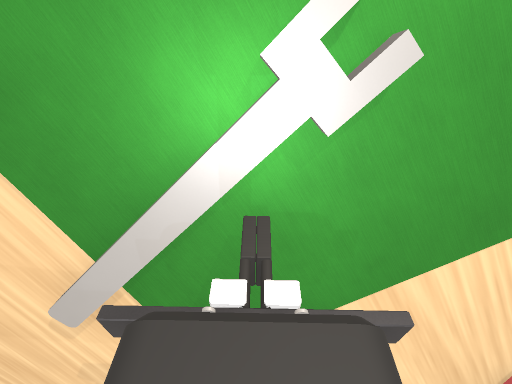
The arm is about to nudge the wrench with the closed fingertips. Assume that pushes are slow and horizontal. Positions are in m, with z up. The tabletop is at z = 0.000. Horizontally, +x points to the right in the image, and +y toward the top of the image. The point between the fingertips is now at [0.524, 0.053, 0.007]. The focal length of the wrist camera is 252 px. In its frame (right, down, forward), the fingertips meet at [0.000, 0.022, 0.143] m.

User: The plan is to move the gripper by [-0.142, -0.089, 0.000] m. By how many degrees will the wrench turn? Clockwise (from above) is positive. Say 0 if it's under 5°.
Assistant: 0

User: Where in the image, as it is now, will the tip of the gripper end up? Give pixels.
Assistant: [57, 335]
